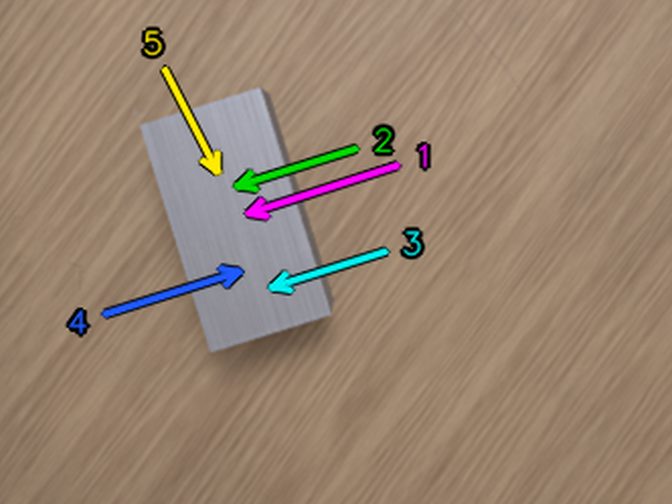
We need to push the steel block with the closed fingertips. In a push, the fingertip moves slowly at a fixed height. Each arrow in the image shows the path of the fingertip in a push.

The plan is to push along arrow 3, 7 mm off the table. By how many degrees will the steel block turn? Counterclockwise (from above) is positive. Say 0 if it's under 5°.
-33
